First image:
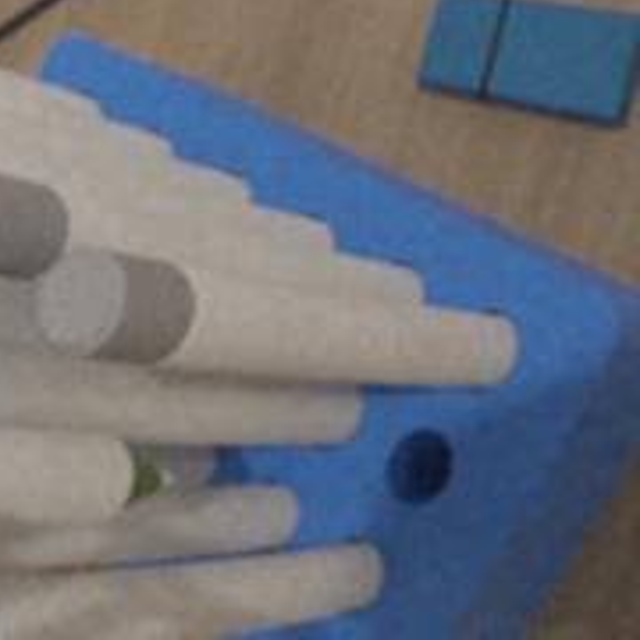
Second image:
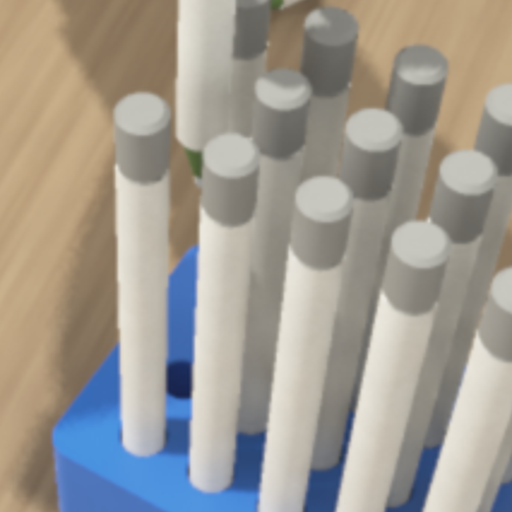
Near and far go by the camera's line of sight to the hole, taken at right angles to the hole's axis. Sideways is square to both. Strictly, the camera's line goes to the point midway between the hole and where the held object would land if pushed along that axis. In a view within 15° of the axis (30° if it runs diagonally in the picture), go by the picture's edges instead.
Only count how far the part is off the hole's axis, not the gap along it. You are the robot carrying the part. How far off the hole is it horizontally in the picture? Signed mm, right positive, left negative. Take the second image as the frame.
+1.6 mm
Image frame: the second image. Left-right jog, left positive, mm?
1.6 mm
